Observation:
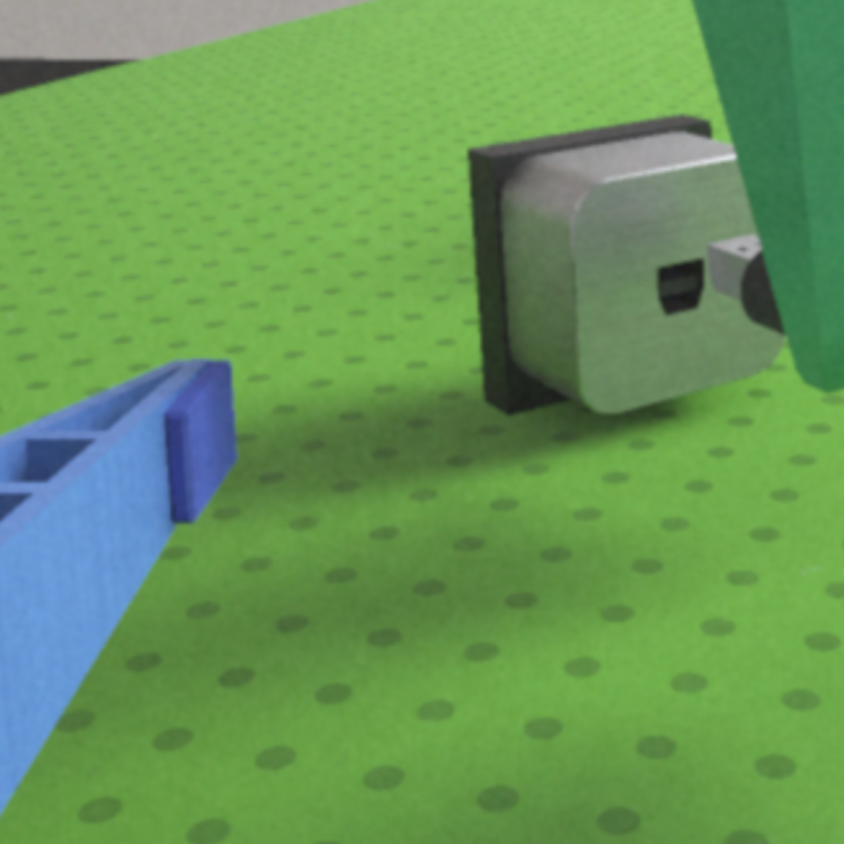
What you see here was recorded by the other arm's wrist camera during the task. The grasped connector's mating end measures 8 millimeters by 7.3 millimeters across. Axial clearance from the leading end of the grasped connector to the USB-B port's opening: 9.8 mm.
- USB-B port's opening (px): [681, 287]
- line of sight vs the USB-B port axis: 38°
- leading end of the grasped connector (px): [729, 263]
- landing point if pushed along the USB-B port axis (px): [690, 249]
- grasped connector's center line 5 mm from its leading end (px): [750, 270]
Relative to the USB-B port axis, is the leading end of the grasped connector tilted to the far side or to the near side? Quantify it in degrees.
1° to the far side
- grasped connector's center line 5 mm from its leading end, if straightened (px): [750, 270]
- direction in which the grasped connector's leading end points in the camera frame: [-0.52, -0.24, 0.82]
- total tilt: 1°
